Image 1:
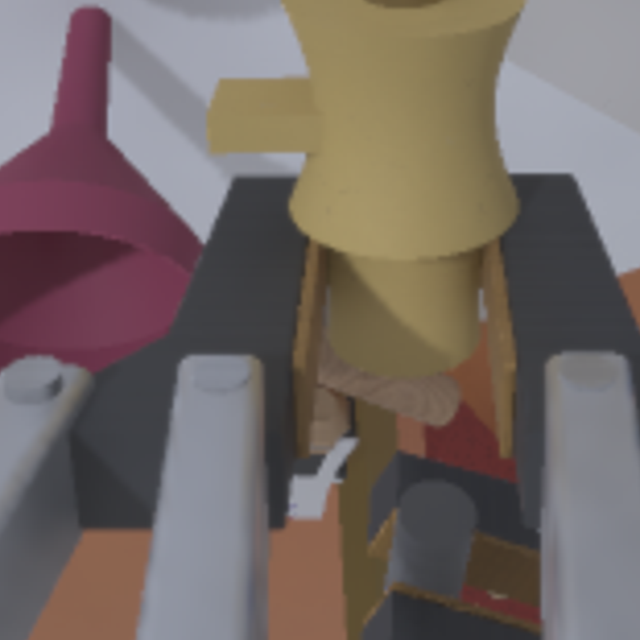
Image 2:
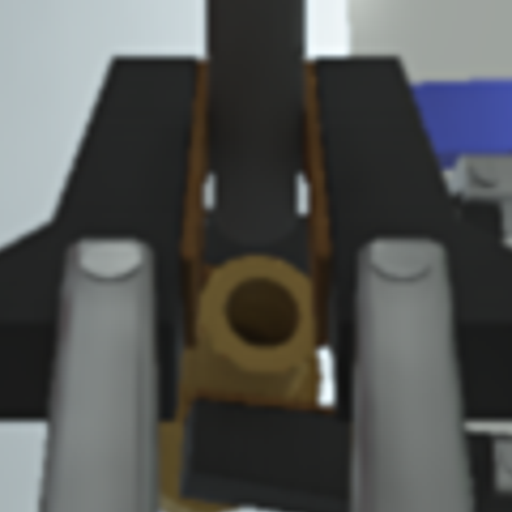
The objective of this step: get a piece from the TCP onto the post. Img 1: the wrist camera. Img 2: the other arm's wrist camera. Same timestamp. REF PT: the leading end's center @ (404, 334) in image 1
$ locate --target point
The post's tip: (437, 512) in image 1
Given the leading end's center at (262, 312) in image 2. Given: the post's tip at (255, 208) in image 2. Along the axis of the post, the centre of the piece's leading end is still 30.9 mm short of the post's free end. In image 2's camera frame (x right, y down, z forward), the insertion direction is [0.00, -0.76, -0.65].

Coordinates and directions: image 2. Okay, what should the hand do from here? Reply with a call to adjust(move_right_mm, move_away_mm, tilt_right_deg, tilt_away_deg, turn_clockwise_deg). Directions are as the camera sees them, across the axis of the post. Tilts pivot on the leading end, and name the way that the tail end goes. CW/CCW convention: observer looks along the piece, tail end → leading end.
adjust(-0.8, -7.4, 11, -7, 0)
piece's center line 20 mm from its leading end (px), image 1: (404, 172)
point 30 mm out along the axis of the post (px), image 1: (469, 341)
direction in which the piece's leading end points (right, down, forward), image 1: [0.00, 0.93, 0.38]
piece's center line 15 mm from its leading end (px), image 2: (241, 362)
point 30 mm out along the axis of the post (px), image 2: (255, 358)
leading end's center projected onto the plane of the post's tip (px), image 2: (263, 157)
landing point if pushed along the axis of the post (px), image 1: (378, 513)

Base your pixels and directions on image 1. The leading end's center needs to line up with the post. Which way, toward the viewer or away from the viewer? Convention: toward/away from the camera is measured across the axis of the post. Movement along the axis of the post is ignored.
away
